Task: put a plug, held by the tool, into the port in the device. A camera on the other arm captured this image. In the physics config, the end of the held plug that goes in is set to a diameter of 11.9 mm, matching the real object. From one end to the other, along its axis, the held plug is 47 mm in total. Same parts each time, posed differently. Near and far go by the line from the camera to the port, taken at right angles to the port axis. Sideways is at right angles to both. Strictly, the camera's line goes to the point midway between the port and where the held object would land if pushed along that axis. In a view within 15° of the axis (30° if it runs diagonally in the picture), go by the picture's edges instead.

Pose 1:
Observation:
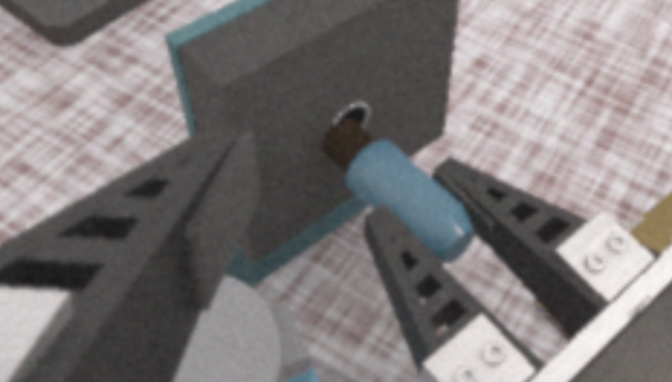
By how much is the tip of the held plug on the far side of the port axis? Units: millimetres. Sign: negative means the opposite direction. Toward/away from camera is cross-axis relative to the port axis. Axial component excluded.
-2.3
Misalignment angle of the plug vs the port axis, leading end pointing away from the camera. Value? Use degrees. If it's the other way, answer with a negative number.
0
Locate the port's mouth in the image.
(349, 123)
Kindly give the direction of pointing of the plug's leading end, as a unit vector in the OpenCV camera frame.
[-0.69, -0.57, 0.44]
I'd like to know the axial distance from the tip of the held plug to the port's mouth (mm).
0.2

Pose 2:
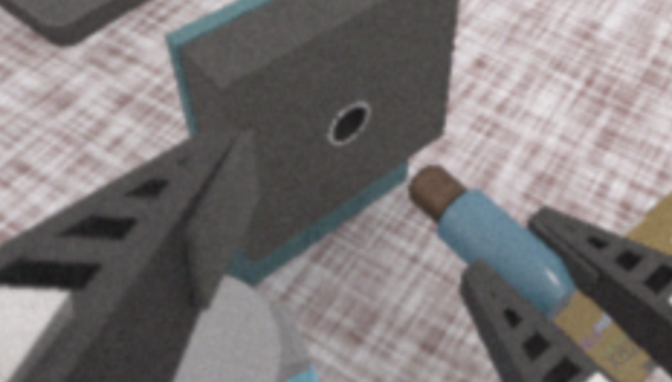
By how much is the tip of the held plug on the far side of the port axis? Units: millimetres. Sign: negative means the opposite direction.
-1.9
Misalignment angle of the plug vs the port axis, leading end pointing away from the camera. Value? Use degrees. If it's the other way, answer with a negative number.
0
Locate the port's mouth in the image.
(349, 123)
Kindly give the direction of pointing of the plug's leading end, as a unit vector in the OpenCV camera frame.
[-0.69, -0.58, 0.44]
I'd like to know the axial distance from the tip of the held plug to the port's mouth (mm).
27.3

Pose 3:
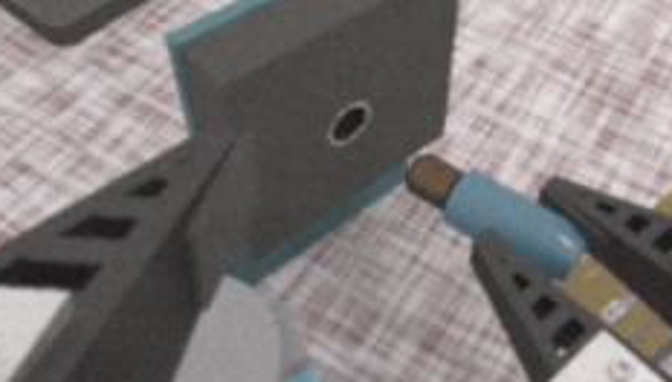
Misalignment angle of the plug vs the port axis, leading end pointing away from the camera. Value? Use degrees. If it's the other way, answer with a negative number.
-6
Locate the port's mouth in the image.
(349, 123)
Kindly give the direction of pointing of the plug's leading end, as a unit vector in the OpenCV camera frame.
[-0.83, -0.46, 0.32]
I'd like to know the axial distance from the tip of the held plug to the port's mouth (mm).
23.3

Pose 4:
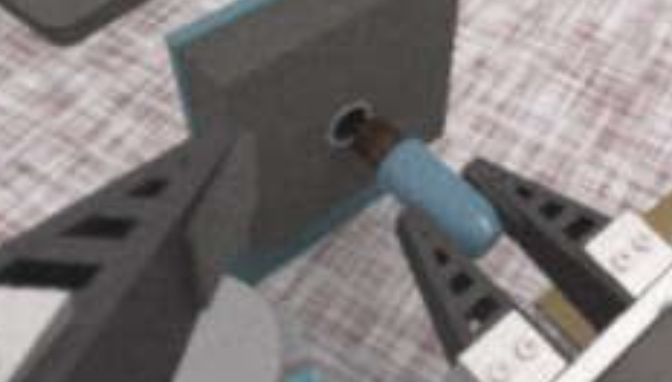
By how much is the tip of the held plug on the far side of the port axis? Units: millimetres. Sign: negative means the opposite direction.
2.7
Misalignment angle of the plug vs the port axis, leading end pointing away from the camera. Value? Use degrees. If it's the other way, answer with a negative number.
-3
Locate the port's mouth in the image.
(349, 123)
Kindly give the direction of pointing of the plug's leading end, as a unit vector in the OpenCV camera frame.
[-0.70, -0.60, 0.40]
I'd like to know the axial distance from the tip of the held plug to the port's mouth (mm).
3.0

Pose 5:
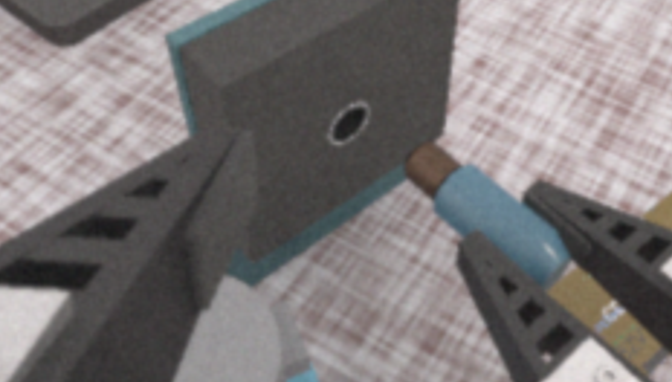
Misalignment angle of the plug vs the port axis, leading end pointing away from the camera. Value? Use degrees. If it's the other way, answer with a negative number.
-1
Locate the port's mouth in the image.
(349, 123)
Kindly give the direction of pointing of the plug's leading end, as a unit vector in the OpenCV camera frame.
[-0.71, -0.56, 0.43]
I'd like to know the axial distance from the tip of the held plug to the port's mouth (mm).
21.5

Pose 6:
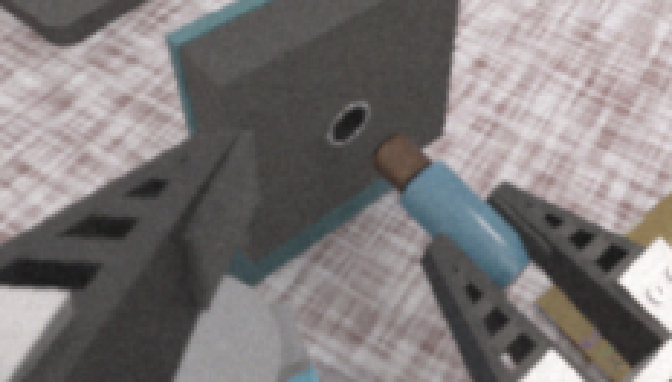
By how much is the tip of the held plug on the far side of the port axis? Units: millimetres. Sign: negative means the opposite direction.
-3.9
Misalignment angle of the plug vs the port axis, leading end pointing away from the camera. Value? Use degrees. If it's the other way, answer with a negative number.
-10
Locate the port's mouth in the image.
(349, 123)
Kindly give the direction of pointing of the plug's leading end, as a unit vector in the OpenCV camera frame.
[-0.69, -0.67, 0.28]
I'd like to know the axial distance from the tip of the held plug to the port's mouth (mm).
14.3

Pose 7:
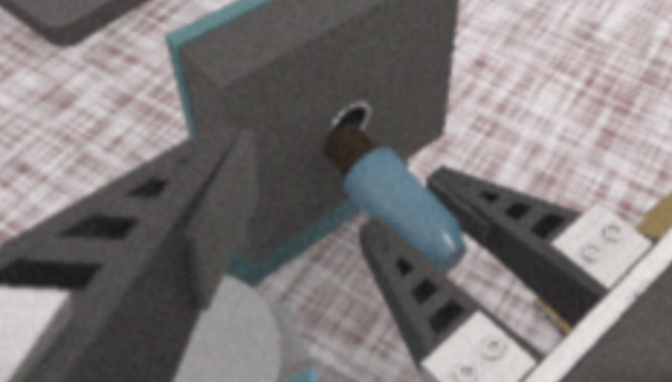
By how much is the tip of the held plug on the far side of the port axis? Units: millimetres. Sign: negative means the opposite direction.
-0.7
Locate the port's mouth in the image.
(349, 123)
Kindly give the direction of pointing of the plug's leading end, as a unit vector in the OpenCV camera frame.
[-0.64, -0.63, 0.44]
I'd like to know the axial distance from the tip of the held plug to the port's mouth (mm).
0.5

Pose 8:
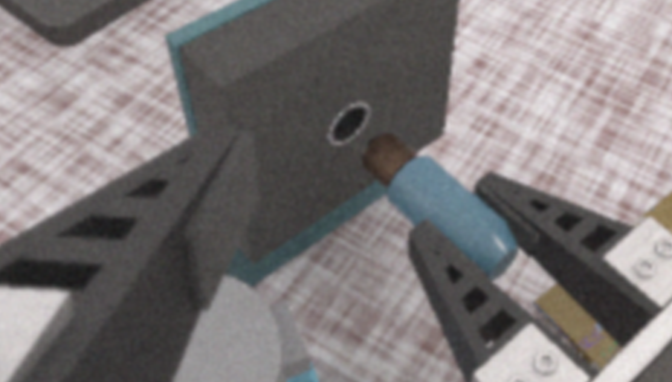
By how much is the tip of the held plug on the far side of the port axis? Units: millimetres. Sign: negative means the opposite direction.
0.0
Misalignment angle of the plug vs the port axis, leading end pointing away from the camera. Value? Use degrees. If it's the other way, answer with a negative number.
0
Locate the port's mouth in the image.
(349, 123)
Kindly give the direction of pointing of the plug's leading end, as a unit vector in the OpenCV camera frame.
[-0.69, -0.58, 0.44]
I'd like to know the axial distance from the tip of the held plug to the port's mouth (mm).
10.4
